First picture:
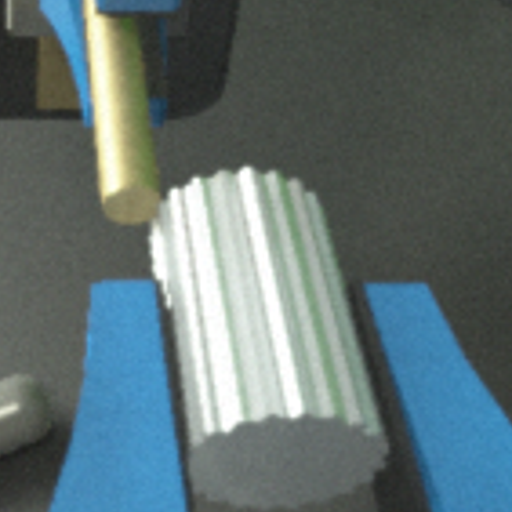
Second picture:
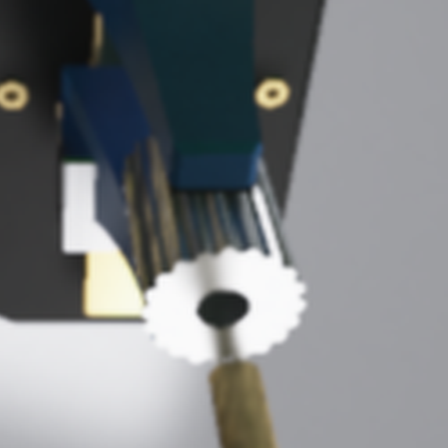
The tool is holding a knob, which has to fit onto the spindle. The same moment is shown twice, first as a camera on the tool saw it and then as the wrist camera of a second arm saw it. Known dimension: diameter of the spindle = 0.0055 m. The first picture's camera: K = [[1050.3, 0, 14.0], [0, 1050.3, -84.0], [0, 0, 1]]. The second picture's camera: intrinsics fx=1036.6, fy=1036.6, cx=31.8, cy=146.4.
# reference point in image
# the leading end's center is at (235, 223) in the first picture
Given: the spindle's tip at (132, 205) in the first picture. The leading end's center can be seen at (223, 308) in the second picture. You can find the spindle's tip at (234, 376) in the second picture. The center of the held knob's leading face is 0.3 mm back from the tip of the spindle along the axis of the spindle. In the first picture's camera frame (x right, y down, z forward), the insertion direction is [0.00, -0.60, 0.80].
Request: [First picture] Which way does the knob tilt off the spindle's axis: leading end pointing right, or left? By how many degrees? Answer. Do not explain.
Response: 0 deg
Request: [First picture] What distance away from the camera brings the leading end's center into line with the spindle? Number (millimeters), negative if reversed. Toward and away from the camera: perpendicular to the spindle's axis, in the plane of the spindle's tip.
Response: -4.1
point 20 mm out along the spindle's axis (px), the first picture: (156, 419)
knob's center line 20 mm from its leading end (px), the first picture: (278, 442)
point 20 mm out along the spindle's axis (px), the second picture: (208, 245)
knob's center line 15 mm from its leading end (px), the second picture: (199, 209)
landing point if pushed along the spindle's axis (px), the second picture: (223, 311)
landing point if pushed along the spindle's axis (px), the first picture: (234, 220)
